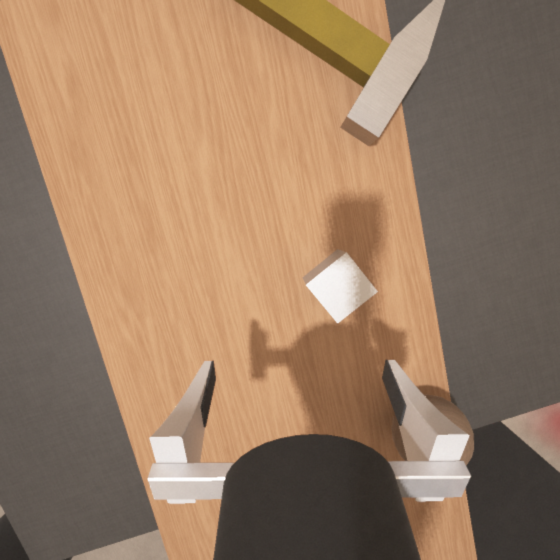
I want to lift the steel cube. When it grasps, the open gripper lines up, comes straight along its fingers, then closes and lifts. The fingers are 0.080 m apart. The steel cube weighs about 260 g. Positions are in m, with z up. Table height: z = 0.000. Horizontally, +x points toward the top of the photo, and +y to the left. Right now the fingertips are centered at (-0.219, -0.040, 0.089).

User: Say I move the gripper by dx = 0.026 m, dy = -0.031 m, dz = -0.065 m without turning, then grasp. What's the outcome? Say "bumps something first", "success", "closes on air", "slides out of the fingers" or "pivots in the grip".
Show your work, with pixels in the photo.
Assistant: Open fingertips: (280, 290) and (402, 289)
Their height above the table: 0.023 m
Way in: clear.
The fingers overlap it by 0.012 m from their tips.
Width at the pads: 0.044 m
Once gripped, the pads press on it head-on.
Weight: about 260 g
Center of mass: (337, 284)
The pads can hold that.
Answer: success

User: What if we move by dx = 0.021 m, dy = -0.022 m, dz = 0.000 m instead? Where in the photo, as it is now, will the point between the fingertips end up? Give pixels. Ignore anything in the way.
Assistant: (347, 326)

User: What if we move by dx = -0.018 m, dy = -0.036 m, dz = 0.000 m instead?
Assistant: (373, 404)

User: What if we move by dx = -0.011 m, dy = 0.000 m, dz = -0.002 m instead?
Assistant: (298, 389)

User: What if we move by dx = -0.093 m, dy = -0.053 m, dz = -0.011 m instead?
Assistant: (393, 521)
